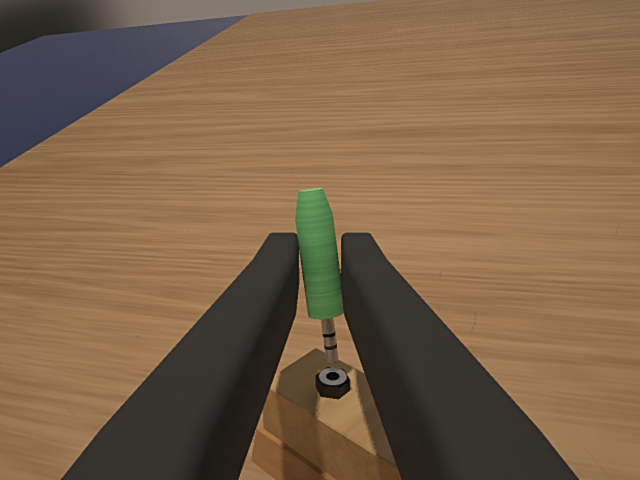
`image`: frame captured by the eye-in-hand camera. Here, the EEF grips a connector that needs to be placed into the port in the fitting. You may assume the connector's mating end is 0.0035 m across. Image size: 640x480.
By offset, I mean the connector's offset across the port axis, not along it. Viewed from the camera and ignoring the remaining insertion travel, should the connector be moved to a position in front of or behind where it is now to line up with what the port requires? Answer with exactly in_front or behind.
in_front

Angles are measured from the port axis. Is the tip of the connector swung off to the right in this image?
Yes.

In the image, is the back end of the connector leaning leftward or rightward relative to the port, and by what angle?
Leftward, 7.6°

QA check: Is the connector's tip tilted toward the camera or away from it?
The tip is tilted 14.2° toward the camera.

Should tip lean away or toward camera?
away
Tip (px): [332, 362]
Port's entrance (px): [332, 376]
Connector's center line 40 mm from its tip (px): [314, 218]
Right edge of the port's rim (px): [339, 376]
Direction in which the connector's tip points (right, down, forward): [0.12, 0.98, 0.16]
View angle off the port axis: 52.2°
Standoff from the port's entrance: 3 mm
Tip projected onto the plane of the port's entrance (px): [332, 369]
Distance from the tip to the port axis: 3 mm
